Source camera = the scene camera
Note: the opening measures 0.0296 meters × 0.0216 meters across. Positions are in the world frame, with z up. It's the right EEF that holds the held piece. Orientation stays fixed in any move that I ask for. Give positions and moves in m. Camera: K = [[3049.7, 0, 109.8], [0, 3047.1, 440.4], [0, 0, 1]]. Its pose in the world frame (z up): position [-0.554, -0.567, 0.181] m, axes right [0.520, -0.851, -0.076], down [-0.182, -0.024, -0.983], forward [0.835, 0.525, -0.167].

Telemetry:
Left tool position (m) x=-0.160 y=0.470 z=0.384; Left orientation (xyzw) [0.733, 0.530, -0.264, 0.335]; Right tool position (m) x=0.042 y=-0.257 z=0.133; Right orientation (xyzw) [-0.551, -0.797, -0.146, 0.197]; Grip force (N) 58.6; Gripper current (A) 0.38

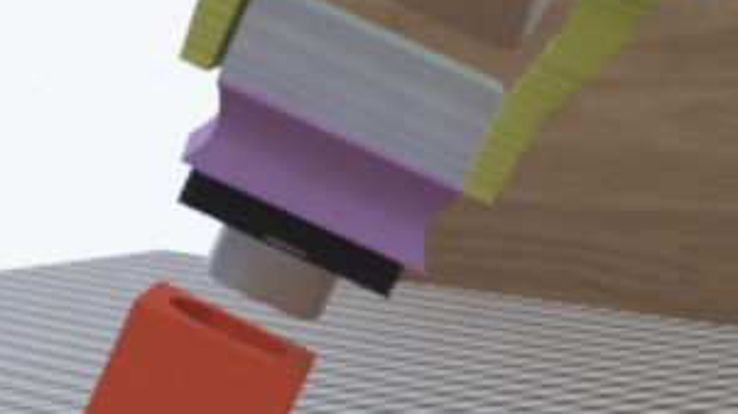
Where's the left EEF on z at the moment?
0.384 m
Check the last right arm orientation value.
[-0.551, -0.797, -0.146, 0.197]
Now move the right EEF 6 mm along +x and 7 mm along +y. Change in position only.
x=0.006 y=0.007 z=0.000
